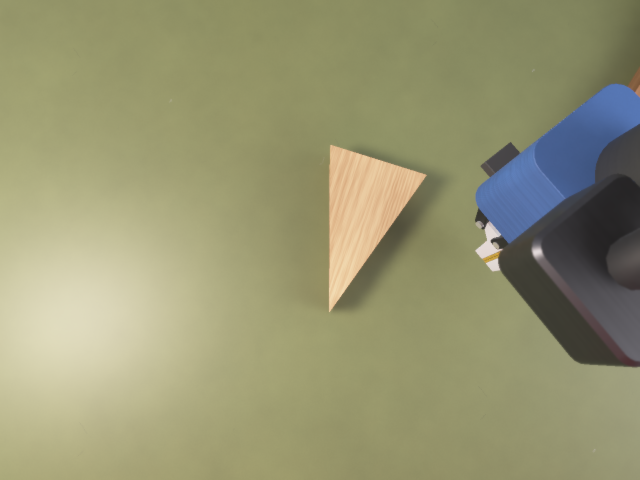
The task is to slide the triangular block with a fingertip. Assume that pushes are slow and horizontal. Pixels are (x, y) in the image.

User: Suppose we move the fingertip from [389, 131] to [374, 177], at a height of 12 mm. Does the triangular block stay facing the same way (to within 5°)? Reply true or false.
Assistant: true
